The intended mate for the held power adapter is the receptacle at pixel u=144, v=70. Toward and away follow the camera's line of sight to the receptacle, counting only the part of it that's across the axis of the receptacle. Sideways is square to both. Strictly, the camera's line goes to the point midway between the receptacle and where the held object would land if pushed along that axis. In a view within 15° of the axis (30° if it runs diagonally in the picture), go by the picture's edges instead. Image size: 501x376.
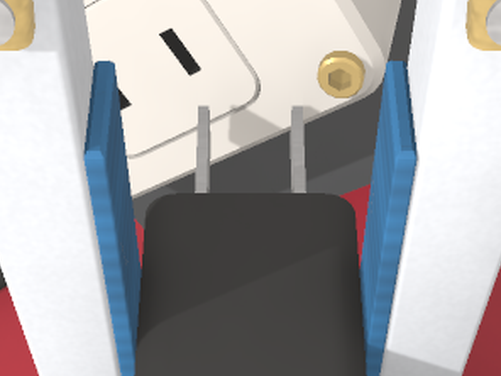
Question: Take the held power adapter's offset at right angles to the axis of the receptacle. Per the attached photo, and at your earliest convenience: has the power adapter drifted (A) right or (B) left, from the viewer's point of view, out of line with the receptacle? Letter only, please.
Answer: A

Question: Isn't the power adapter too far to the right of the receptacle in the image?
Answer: Yes

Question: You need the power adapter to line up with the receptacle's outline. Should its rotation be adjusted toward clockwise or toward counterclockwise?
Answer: It should be adjusted toward counterclockwise.

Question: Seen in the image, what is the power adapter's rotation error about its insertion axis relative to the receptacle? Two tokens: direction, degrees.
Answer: clockwise 35

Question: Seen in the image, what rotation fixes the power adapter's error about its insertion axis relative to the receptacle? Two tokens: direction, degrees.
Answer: anticlockwise 35

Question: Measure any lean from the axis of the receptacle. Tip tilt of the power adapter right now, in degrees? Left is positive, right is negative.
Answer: +12°

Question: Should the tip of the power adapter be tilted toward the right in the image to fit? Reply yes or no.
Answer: yes
